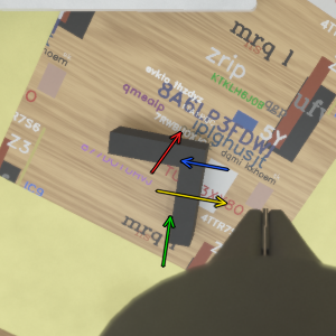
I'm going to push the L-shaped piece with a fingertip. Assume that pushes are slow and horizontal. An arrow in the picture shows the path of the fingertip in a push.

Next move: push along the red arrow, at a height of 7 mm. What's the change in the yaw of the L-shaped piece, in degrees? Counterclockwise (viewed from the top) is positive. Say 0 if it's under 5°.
-25
